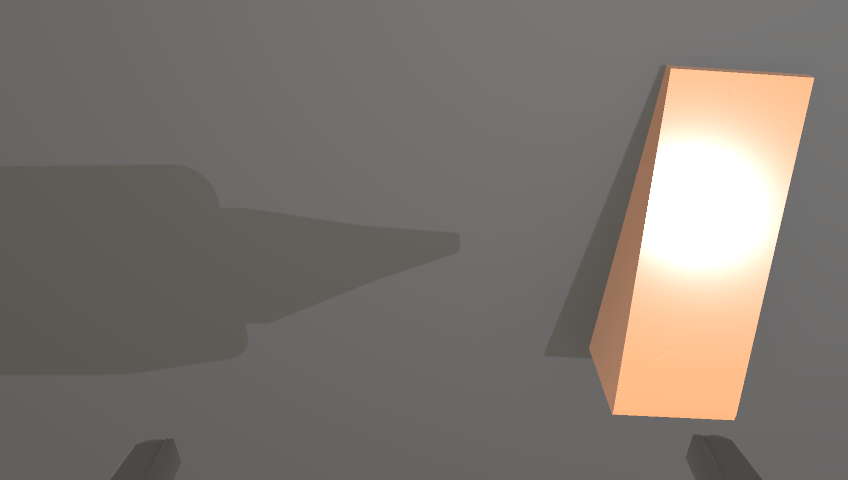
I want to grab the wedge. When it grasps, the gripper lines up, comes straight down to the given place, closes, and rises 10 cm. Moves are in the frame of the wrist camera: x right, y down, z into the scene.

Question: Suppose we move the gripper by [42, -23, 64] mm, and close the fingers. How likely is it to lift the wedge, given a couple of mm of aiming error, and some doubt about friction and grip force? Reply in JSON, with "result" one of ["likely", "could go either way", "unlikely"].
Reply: {"result": "unlikely"}

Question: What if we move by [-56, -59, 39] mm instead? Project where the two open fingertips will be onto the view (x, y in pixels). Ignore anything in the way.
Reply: [18, 156] and [390, 151]

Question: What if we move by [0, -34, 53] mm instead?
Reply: [258, 255] and [601, 251]

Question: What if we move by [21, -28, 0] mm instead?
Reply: [295, 292] and [806, 286]

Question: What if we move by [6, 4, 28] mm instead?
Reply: [255, 423] and [659, 420]

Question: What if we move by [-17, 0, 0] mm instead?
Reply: [86, 448] and [596, 444]
